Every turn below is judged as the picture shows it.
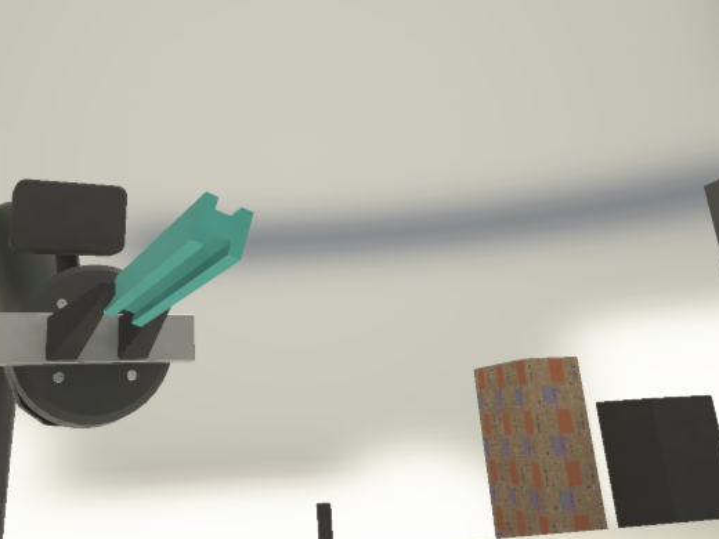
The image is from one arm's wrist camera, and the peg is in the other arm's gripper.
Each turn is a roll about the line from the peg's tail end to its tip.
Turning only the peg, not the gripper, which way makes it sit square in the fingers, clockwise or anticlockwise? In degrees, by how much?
19 deg anticlockwise

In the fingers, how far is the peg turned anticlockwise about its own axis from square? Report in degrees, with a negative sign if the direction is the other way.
-19
